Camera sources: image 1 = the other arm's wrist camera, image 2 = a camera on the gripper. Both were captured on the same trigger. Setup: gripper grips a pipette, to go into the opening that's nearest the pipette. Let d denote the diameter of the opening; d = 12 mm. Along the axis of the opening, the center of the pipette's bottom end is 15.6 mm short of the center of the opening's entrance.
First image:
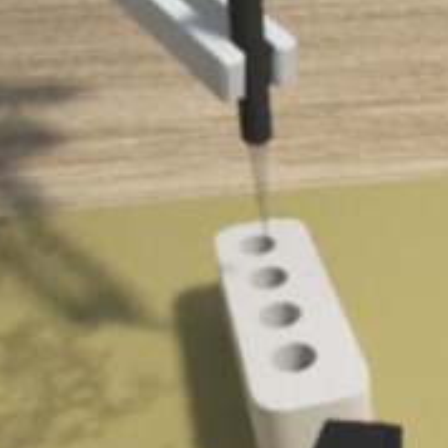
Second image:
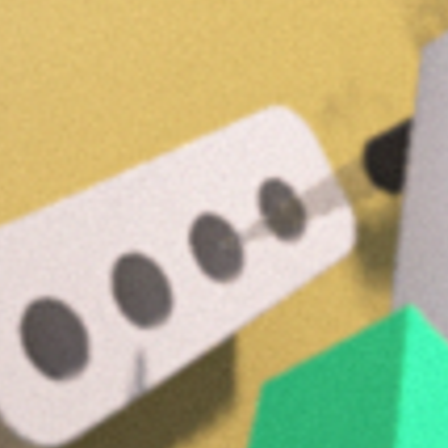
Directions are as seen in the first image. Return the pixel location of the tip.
(265, 234)

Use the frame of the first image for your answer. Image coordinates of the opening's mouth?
(267, 277)

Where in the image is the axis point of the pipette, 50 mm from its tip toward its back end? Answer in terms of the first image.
(250, 60)

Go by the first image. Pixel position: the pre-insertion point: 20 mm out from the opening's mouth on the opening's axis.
(259, 217)

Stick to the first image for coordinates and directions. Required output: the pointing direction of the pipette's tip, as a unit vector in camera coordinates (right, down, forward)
[-0.02, 0.77, 0.64]

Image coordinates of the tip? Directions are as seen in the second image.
(218, 250)

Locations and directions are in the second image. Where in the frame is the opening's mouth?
(142, 290)

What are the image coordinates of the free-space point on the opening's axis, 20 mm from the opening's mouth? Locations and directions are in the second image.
(235, 251)

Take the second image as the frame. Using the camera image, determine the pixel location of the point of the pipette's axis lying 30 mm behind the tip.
(383, 167)

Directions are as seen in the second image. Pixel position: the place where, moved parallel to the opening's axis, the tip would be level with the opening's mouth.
(147, 280)

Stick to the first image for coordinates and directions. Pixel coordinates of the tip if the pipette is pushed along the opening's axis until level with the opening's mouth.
(271, 280)

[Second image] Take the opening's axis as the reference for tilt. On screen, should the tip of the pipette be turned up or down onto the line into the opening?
up

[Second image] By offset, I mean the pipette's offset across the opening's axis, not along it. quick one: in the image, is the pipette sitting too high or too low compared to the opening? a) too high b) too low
a

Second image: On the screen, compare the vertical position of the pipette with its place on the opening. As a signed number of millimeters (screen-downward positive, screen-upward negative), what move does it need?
+1.1 mm

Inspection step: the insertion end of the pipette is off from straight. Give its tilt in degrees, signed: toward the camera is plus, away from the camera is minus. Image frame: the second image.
4°

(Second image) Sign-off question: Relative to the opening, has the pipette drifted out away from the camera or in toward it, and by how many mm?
Out away from the camera, 1.8 mm

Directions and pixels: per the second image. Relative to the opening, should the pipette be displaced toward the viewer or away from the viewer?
Toward the viewer

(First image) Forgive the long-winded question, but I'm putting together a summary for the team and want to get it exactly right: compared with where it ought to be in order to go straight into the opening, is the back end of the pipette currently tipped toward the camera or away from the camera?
Toward

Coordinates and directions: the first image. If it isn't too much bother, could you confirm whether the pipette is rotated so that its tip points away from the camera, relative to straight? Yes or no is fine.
Yes
